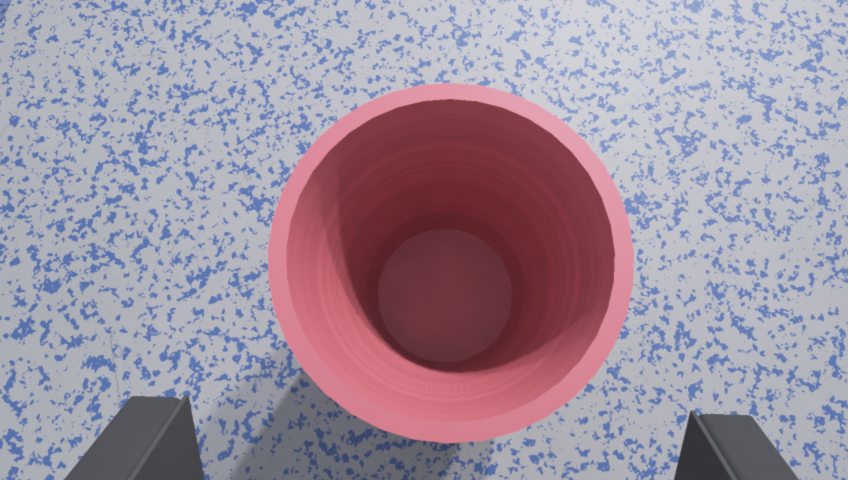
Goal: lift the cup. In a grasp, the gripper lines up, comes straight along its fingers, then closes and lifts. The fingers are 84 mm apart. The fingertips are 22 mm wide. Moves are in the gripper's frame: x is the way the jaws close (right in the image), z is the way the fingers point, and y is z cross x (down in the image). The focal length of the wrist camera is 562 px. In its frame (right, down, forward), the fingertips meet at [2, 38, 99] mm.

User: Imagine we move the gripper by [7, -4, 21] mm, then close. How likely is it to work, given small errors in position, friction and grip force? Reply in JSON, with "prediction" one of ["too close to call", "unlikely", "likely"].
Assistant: {"prediction": "likely"}
